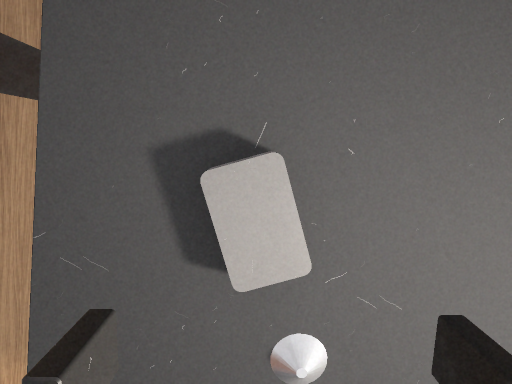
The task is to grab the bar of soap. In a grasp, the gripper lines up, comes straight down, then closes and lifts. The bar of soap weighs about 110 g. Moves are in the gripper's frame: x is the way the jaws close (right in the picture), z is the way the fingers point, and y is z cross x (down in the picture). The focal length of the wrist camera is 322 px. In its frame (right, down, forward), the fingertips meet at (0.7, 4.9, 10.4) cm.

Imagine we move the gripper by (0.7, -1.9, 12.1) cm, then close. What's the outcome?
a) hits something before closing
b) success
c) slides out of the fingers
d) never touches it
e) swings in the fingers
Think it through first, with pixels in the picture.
Open fingertips: (199, 207) and (348, 210)
Their height above the table: 2.3 cm
Way in: clear.
The fingers overlap it by 0.3 cm from their tips.
Width at the pads: 6.0 cm
Once gripped, the pads press on it about 10° from head-on.
Weight: about 110 g
Center of mass: (256, 220), 1.1 cm horizontally from the middle of where it's gripped
The pads can hold that.
Answer: b
